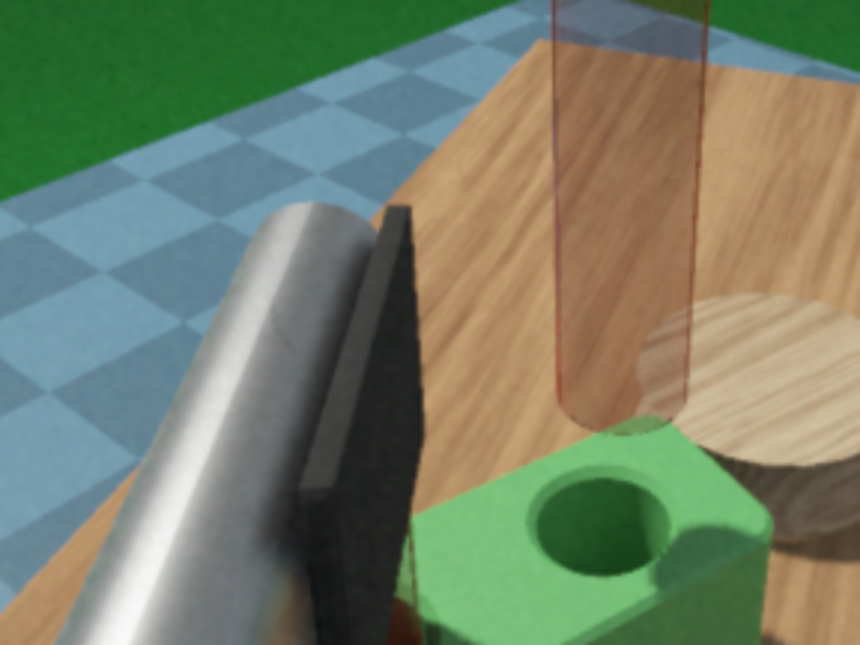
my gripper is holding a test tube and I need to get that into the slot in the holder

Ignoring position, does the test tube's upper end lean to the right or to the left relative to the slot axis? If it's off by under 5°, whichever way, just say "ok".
ok

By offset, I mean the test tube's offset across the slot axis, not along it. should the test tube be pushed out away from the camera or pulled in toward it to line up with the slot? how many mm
pushed out away from the camera, 3.6 mm

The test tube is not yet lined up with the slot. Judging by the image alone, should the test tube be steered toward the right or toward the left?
Toward the left

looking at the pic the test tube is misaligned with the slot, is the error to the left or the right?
to the right

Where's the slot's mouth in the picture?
(603, 518)

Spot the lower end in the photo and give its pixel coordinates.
(622, 395)

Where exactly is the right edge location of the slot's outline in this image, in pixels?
(671, 519)

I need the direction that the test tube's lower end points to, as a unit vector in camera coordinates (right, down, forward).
[-0.04, 0.87, 0.50]

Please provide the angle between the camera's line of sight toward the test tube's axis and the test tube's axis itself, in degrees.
50

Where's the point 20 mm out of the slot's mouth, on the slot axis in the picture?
(605, 445)

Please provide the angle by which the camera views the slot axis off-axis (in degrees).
45

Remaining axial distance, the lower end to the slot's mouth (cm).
3.59 cm

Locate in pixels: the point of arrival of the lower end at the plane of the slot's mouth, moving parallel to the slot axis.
(618, 531)

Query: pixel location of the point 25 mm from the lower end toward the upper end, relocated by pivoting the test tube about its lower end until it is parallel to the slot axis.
(625, 287)

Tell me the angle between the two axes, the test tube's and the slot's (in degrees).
1
